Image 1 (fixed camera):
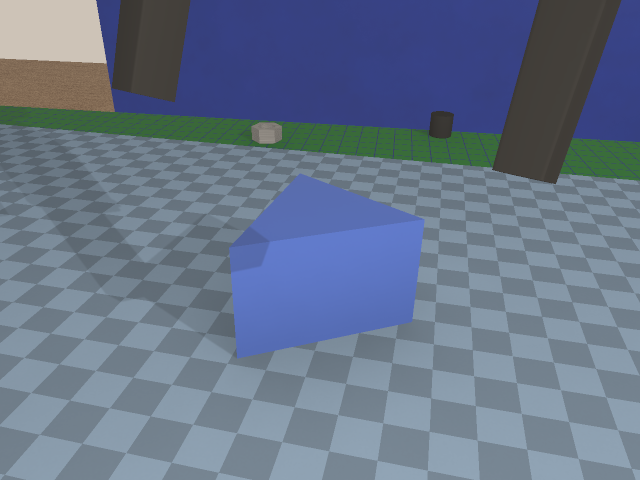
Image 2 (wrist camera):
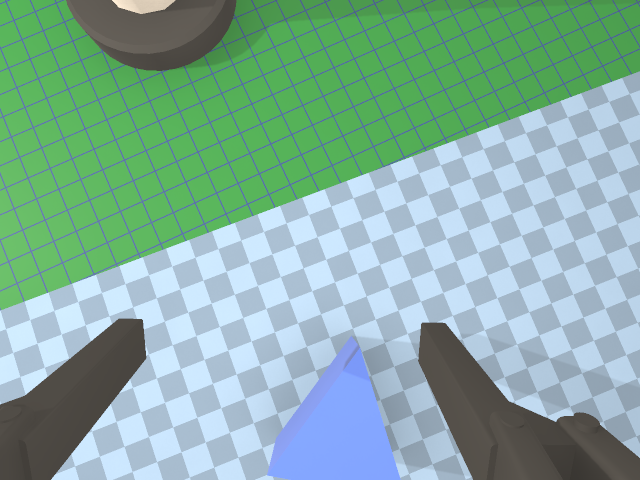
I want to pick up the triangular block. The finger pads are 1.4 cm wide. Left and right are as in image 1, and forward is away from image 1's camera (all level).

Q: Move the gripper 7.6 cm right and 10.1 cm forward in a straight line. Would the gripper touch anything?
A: No.
